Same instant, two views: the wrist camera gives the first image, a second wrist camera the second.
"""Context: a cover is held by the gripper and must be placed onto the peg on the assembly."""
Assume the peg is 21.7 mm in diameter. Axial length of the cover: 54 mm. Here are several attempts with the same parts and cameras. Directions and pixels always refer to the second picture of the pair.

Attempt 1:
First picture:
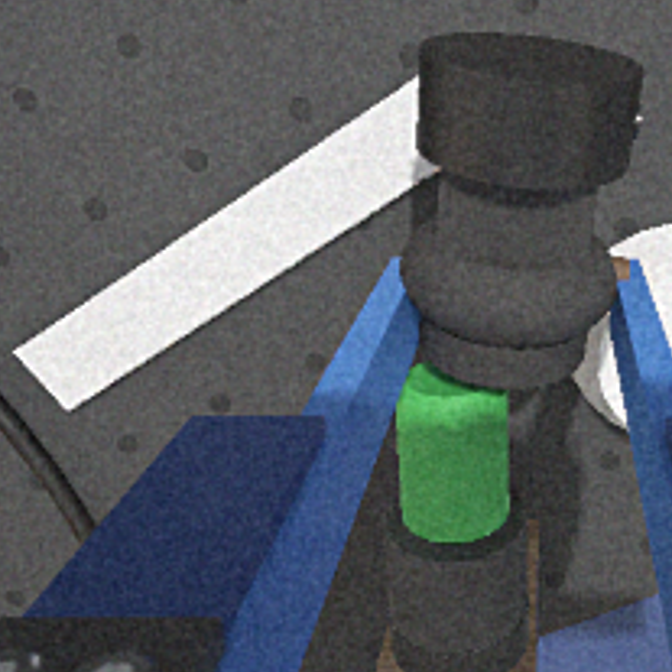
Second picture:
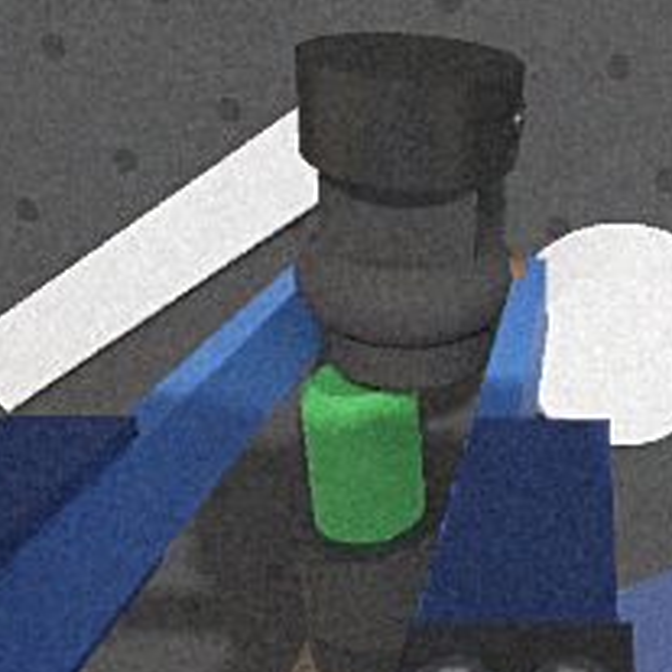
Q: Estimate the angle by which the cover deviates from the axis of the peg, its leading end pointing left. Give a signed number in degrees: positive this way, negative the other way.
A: 4
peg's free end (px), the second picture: [357, 376]
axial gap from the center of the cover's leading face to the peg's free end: 6.8 mm

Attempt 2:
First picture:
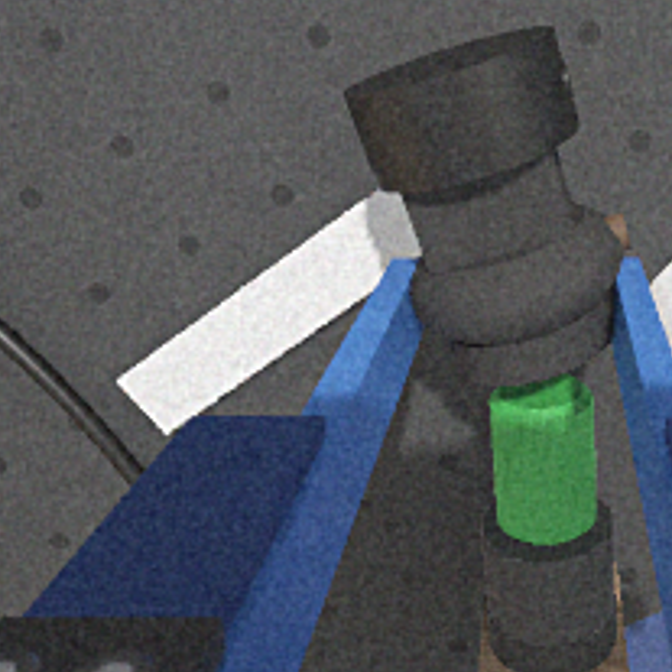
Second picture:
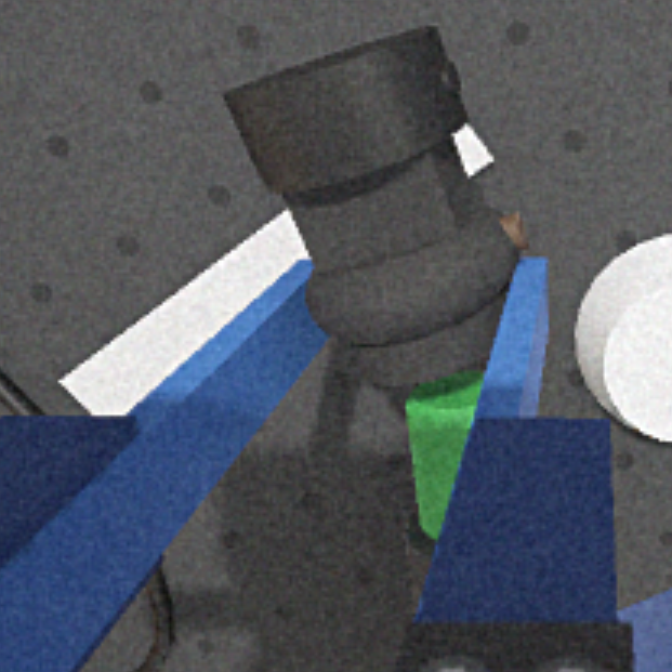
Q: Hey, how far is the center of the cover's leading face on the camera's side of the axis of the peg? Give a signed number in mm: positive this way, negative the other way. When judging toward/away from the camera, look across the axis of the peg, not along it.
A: 10.3
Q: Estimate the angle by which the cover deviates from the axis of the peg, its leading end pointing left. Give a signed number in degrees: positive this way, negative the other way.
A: -14
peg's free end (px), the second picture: [457, 389]
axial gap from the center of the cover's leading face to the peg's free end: 15.3 mm

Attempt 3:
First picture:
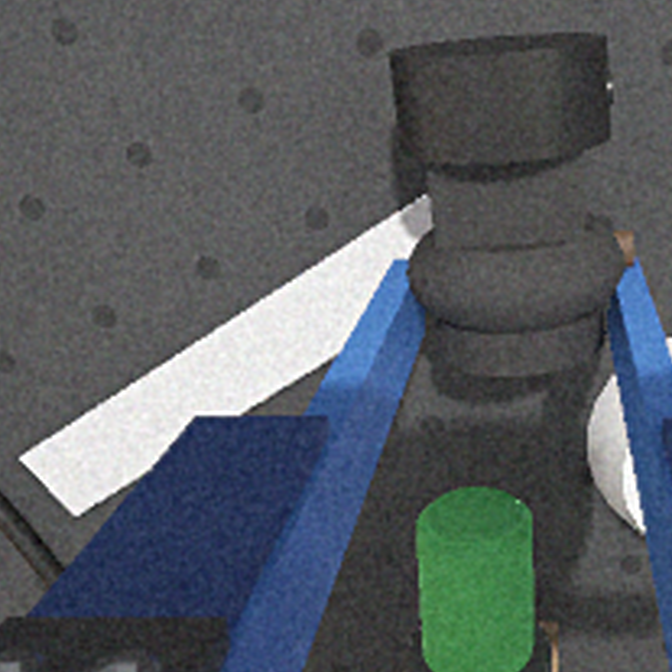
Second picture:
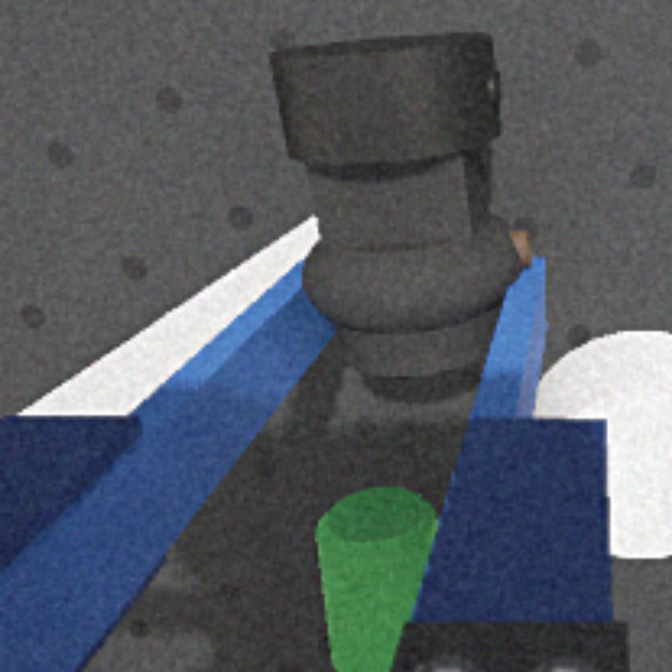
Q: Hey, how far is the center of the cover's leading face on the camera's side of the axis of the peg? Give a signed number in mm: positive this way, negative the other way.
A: -10.3
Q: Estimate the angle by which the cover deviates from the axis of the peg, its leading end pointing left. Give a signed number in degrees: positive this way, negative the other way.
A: -4
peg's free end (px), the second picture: [376, 513]
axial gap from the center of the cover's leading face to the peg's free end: 29.4 mm

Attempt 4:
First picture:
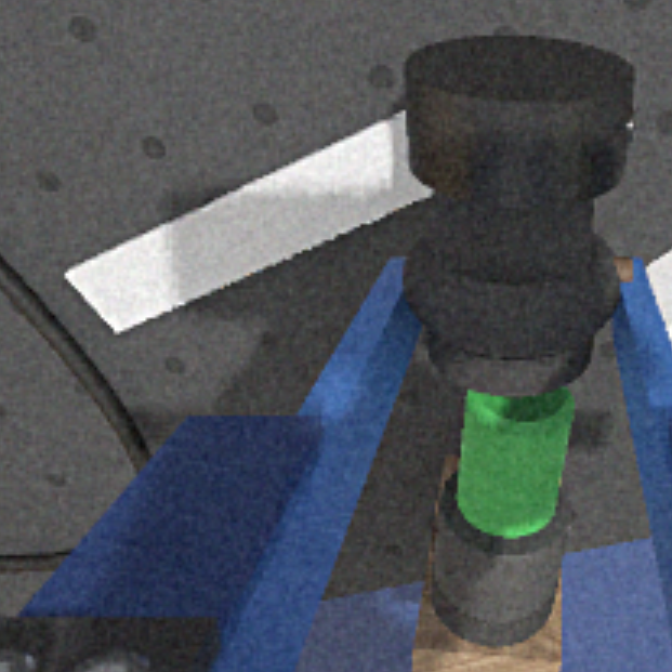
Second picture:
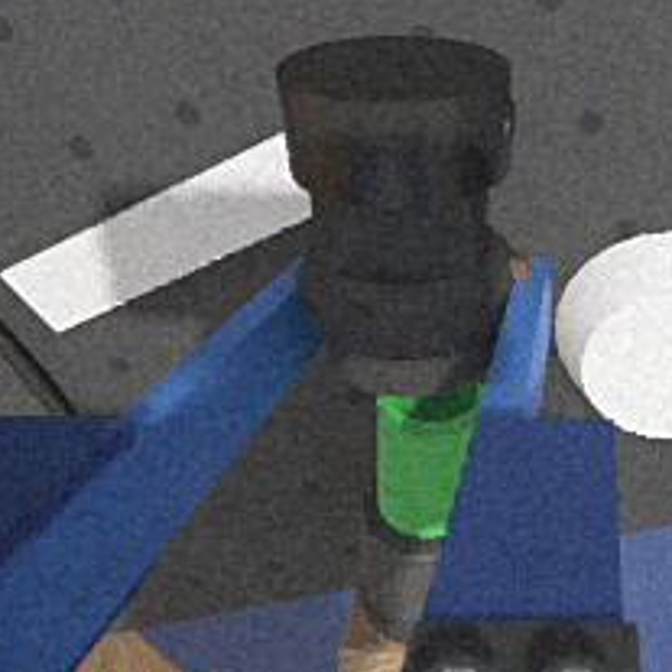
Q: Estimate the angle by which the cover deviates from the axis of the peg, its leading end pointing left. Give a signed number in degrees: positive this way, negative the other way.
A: -4
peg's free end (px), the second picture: [433, 391]
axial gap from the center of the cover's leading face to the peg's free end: 11.3 mm
